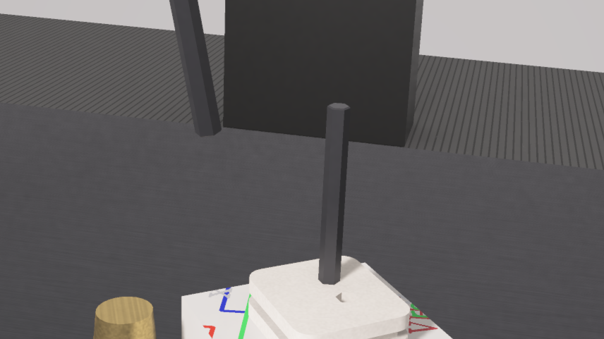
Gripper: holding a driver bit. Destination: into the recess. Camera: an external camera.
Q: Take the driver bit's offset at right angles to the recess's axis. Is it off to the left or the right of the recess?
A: left
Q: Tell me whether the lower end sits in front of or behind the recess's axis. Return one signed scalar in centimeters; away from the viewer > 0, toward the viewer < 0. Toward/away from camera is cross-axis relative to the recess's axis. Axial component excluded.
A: -1.57
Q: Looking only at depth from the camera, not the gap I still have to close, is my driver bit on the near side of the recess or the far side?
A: It's on the near side.
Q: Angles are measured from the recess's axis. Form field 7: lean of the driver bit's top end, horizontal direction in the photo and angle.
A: Left, 10.1°
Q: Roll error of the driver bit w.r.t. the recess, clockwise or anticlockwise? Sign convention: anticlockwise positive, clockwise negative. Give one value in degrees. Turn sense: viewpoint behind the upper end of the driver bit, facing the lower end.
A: 2.3
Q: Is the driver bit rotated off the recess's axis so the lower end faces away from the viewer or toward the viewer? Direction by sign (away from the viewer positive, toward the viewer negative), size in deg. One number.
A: 5.5
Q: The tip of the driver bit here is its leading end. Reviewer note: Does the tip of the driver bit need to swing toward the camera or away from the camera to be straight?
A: The tip needs to swing 5.5° toward the camera.
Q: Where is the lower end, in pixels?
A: [208, 132]
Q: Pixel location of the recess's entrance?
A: [347, 297]
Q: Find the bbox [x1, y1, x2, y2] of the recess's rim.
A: [336, 292, 358, 302]
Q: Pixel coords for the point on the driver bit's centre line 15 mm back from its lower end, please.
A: [194, 59]
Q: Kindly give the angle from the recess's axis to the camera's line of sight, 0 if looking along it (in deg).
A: 61.8
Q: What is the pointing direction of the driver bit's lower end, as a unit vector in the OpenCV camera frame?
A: [0.11, 0.91, 0.41]
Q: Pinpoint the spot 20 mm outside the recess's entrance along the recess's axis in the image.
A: [352, 215]
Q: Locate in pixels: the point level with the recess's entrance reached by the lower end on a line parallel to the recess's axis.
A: [206, 330]
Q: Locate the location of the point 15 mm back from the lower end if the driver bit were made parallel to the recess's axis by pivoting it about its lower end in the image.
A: [209, 56]
